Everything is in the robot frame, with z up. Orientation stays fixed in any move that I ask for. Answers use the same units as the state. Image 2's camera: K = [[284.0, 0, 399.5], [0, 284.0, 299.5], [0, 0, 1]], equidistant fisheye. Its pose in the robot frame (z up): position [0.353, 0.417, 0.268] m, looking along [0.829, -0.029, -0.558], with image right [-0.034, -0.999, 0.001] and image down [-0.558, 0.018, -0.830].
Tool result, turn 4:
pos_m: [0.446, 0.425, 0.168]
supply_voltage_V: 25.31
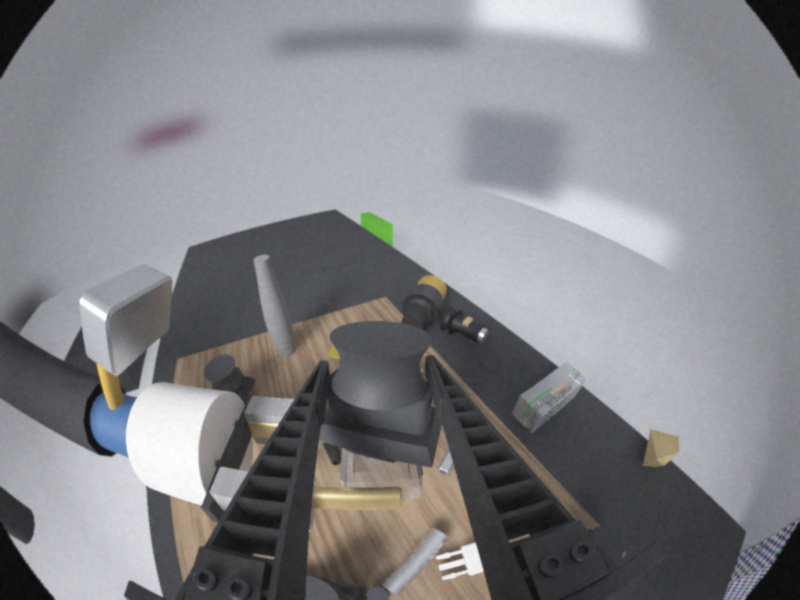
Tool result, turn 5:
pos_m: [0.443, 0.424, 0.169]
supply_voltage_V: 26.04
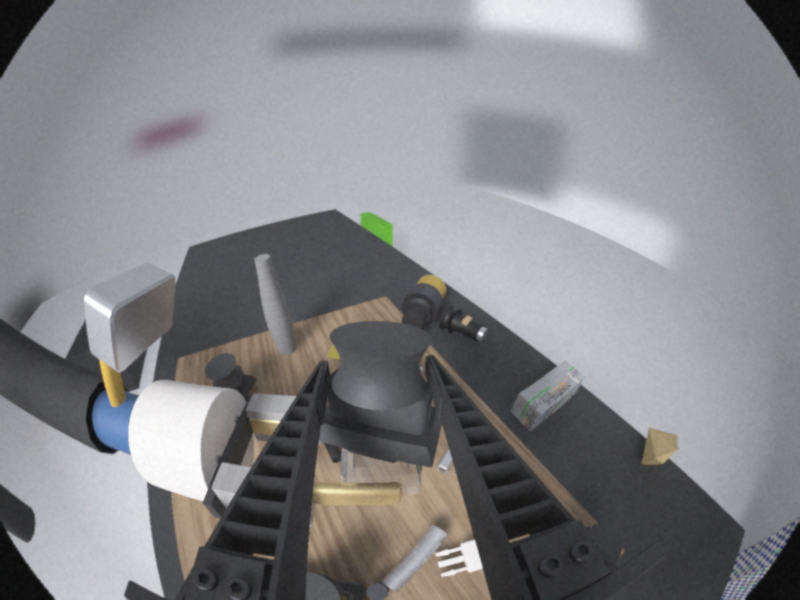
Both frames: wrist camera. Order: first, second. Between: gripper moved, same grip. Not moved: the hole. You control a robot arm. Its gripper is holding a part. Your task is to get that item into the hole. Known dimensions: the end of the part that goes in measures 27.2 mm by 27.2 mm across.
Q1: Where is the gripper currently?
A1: [0.443, 0.424, 0.169]
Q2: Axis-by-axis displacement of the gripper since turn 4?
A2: [-0.003, -0.001, 0.001]
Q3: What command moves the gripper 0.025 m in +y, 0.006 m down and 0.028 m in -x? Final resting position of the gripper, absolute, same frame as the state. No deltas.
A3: [0.415, 0.449, 0.163]
